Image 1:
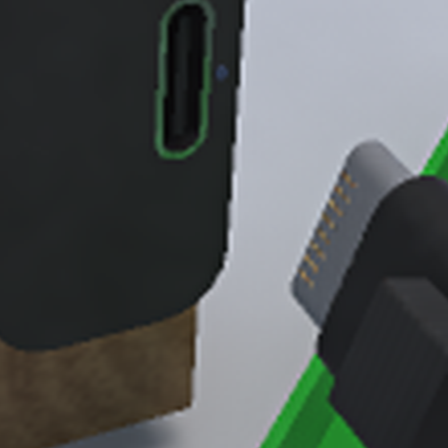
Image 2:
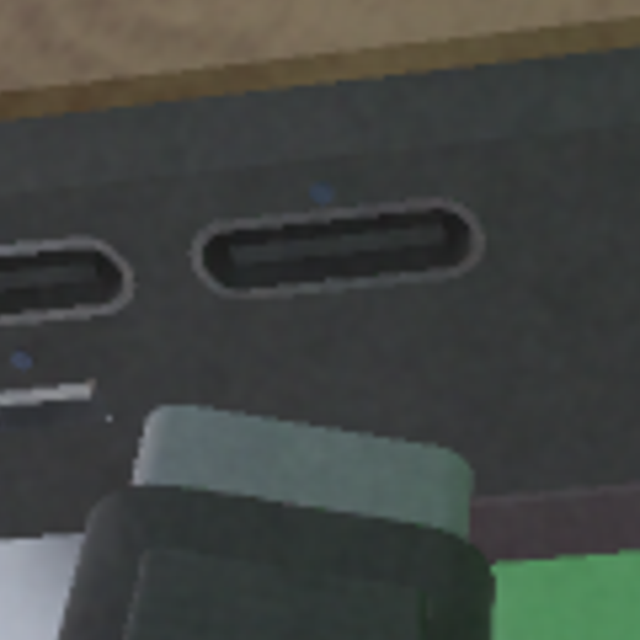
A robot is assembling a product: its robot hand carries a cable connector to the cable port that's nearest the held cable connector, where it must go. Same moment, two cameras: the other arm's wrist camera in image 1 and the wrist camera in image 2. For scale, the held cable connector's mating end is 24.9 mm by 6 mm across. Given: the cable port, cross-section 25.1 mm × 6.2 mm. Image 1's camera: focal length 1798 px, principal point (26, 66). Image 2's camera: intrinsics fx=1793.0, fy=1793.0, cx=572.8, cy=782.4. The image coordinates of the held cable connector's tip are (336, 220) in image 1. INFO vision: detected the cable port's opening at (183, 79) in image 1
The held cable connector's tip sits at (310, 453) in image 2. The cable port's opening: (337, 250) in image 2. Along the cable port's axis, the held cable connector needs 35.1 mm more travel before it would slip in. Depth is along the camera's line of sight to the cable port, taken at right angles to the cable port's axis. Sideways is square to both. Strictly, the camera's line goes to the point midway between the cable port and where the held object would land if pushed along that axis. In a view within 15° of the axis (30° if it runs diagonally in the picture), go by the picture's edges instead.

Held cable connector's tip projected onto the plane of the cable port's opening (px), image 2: (353, 200)
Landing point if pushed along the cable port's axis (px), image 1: (212, 88)
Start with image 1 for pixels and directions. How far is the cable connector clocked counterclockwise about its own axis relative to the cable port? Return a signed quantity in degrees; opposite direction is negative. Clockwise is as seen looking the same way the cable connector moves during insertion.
-19
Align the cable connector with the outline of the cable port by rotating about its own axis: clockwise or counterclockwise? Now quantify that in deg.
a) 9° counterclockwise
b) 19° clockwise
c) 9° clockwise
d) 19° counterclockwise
d
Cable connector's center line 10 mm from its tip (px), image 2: (296, 544)
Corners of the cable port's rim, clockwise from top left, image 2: (195, 234), (465, 205), (477, 265), (214, 293)
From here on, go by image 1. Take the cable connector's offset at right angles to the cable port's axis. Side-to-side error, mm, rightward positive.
2 mm
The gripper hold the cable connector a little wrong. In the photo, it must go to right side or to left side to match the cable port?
Left side
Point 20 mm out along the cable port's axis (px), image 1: (250, 152)
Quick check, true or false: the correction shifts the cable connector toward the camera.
True
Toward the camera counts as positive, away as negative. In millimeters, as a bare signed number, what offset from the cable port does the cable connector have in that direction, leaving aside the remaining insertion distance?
-5
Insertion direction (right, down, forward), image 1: [-0.38, -0.48, 0.79]
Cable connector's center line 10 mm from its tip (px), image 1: (375, 265)
